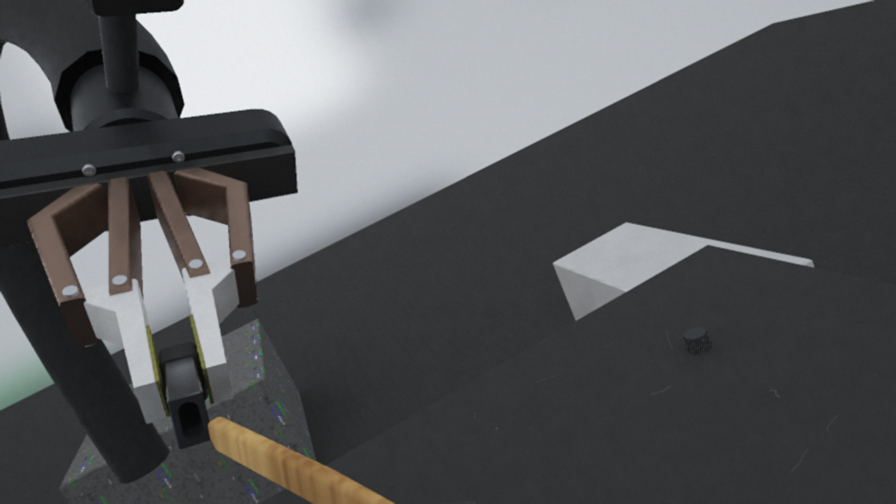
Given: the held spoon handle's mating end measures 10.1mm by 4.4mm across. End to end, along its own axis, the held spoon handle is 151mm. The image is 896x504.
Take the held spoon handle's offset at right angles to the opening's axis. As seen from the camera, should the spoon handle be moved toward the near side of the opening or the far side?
near
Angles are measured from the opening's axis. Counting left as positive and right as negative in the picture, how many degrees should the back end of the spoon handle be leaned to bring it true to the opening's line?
22°
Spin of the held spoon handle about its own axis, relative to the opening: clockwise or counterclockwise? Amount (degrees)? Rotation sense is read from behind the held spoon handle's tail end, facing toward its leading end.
Clockwise, 2°
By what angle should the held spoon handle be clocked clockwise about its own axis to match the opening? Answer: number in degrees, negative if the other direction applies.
-2
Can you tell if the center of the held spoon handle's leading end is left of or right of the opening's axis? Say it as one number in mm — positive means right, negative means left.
5.3
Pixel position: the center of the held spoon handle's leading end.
[213, 430]
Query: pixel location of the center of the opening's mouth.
[190, 420]
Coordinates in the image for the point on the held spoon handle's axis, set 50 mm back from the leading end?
[318, 484]
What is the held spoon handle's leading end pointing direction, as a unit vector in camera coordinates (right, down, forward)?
[-0.73, -0.06, 0.69]
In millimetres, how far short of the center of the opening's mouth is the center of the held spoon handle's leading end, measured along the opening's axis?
2.6 mm
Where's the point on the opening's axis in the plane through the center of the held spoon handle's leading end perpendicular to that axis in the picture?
[191, 424]
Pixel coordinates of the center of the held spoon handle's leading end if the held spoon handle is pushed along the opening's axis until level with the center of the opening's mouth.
[212, 427]
